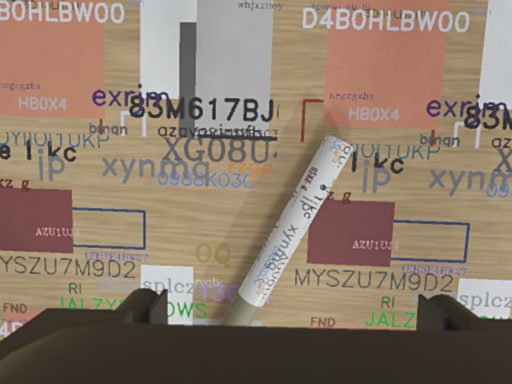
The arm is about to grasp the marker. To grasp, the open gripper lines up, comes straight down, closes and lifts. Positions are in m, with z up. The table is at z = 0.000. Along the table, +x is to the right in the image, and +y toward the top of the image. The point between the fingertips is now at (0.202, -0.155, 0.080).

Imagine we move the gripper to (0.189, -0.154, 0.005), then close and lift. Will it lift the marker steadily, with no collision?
Yes.

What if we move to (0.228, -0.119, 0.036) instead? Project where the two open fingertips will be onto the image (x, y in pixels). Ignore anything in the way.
(248, 193) and (433, 195)

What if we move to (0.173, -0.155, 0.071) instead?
(99, 298) and (326, 303)

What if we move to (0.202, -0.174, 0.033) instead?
(196, 301) and (371, 305)

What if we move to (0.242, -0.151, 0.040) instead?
(278, 262) and (465, 265)

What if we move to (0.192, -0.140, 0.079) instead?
(138, 266) and (385, 271)

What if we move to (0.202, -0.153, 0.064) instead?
(179, 285) and (398, 290)
